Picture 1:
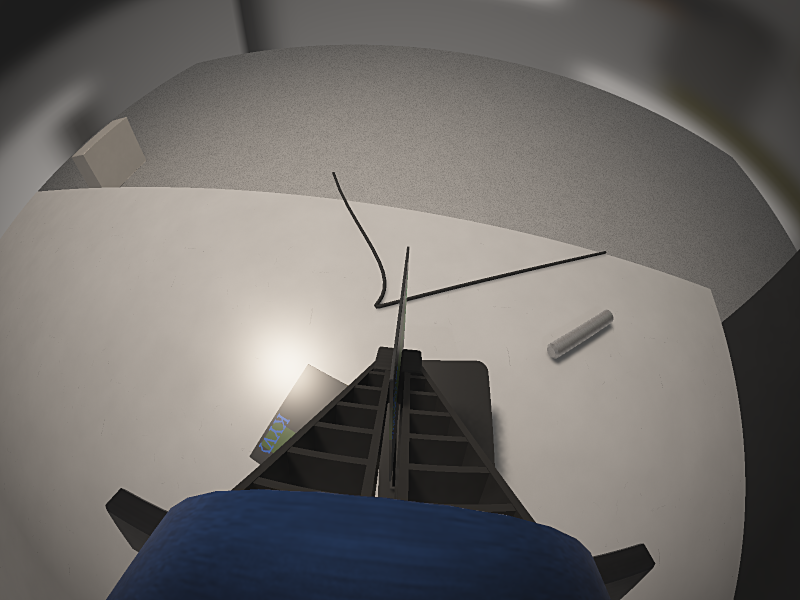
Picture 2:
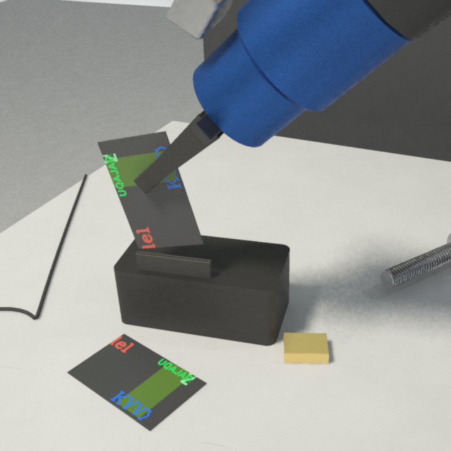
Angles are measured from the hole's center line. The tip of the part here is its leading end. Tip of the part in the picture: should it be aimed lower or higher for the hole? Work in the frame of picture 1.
higher
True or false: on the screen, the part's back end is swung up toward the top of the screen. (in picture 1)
True
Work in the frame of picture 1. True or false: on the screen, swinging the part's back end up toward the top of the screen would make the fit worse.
True
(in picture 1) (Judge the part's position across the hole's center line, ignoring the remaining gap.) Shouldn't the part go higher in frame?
No
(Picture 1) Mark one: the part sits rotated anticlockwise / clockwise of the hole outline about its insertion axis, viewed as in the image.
clockwise
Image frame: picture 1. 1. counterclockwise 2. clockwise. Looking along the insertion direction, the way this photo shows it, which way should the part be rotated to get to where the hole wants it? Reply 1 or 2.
1
